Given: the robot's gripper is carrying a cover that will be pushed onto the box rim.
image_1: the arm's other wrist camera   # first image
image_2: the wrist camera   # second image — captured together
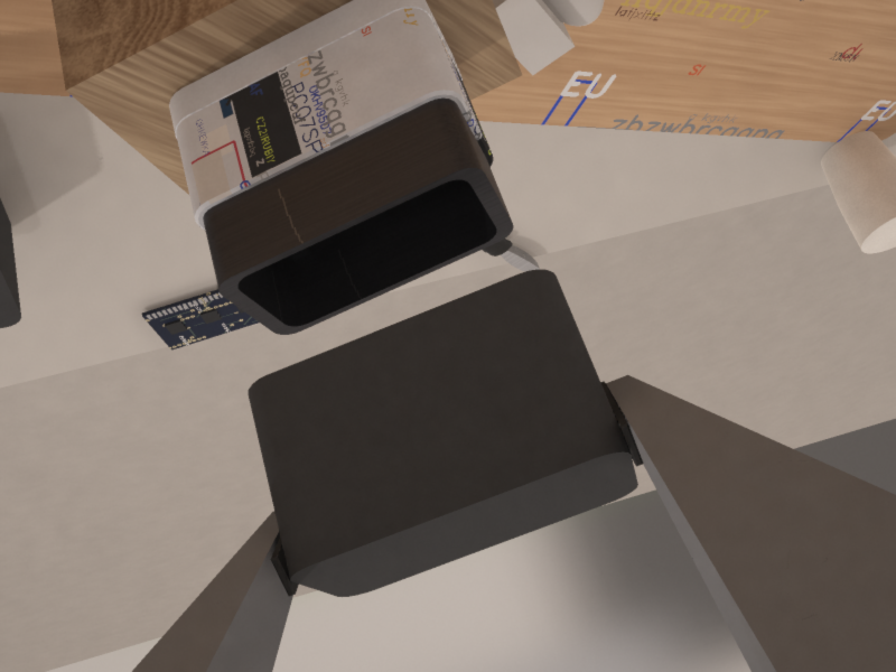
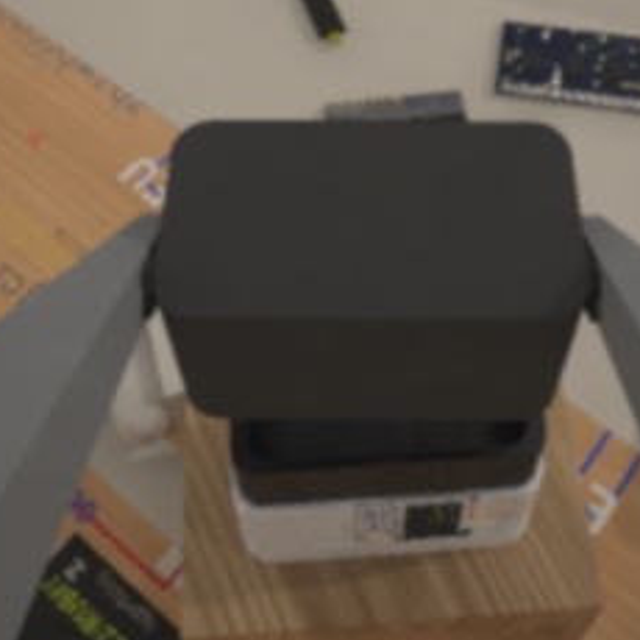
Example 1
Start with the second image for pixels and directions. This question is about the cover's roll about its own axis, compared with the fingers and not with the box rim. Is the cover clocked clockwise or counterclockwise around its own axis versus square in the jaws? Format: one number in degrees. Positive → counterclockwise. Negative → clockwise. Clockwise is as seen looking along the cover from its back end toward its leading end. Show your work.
Across its leading end, its midline runs from (192, 323) to (549, 325)
Square in the fingers, that would run from (192, 323) to (549, 325)
So it's rolled about 0°
Answer: 0
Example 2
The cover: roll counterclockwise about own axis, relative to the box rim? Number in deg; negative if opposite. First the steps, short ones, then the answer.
Across its leading end, its midline runs from (192, 323) to (549, 325)
Matched to the box rim, that would run from (191, 336) to (547, 312)
So it's rolled about 4° clockwise
Answer: -4
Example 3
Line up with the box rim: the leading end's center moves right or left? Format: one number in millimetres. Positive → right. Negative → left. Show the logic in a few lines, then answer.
Leading end at (370, 324), box rim at (384, 383)
Gap along the axis ≈ 23.1 mm
Pushed straight on, it lands at (370, 384)
Its miss has a component of 14.1 px left
Scale that way ≈ 5.66 px/mm
Offset = 14.1 / 5.66 = 2.5 mm
Answer: +2.5
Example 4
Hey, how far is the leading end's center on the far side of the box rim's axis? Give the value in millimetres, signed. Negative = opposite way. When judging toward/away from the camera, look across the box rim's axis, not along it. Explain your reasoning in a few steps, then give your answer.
The second image: leading end at (370, 324), box rim at (384, 383)
The first image: leading end at (416, 357), box rim at (371, 258)
Let g be the gap along the axis, d the offset away from the second image's camera, and s the offset to the right in the second image
s ≈ -2.5 mm
In the second image it looks 9.0 mm out along the axis: 0.4 g + 0.92 d + 0.01 s = 9.0
In the first image it looks 19.4 mm out along the axis: 0.85 g + 0.52 d + 0.08 s = 19.4
Solving: g = 23.2 mm, d = -0.3 mm
Answer: -0.3
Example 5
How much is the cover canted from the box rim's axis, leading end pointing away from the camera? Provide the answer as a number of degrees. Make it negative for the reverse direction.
0
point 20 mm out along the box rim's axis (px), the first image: (399, 347)
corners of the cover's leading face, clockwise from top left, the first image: (236, 386), (551, 260), (573, 331), (306, 436)
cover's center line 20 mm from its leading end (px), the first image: (448, 457)
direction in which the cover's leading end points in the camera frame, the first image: [-0.29, -0.85, 0.43]
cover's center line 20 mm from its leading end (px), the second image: (370, 262)
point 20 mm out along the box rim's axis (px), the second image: (385, 332)
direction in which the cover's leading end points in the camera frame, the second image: [0.00, 0.63, 0.78]
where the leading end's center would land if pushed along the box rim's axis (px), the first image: (382, 253)
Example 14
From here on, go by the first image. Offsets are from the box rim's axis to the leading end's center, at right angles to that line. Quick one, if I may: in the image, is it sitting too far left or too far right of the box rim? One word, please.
right
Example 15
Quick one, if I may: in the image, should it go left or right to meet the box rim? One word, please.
left
